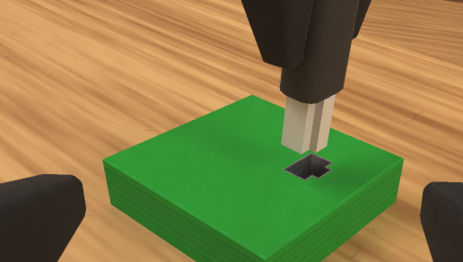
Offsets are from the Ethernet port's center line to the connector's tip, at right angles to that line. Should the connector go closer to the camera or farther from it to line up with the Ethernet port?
Farther
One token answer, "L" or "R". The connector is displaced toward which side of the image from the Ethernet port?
L
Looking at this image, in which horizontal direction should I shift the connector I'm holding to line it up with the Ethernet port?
To the right.
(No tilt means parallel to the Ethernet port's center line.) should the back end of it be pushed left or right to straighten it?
left
